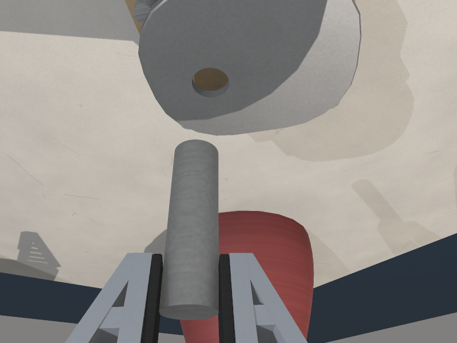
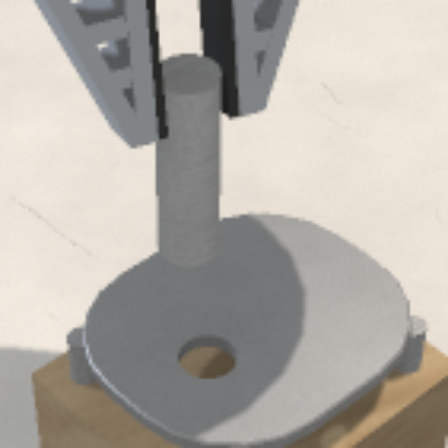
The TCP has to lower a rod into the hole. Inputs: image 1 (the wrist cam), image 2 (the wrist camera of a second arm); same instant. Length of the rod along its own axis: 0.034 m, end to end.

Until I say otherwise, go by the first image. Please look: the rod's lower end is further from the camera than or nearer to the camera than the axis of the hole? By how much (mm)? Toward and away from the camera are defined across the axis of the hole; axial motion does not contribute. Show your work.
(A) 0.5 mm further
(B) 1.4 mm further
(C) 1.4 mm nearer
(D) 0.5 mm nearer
The first image: tip at (196,154), hole at (210,83)
The second image: tip at (188,245), hole at (207,356)
Let g be the gap along the axis, d the offset away from the first image's camera, and s the offset to the right in the first image
s ≈ -2.9 mm
In the first image it looks 15.5 mm out along the axis: 0.63 g + 0.78 d + 0.02 s = 15.5
In the second image it looks 17.9 mm out along the axis: 0.68 g - 0.65 d + 0.34 s = 17.9
Solving: g = 26.4 mm, d = -1.4 mm
Answer: C
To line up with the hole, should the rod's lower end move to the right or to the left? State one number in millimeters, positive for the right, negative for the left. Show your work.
Tip at (196,154), hole at (210,83)
Gap along the axis ≈ 26.4 mm
Pushed straight in, it lands at (200,78)
Its miss has a component of 10.5 px to the left
Scale that way ≈ 3.67 px/mm
Offset = 10.5 / 3.67 = 2.9 mm
Answer: 2.9
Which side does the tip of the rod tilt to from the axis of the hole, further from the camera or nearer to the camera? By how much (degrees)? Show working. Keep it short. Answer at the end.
If it were straight, the rod would be seen about 51° from end-on
It's seen about 51° from end-on
Its back end leans 51 - 51 = 0°
Answer: 0°
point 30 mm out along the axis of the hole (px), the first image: (208,171)
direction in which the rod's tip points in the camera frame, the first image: [-0.02, -0.79, 0.61]
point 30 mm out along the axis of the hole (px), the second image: (208,228)
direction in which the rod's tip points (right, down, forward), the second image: [0.01, 0.69, 0.72]
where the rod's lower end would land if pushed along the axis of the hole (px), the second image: (189,357)
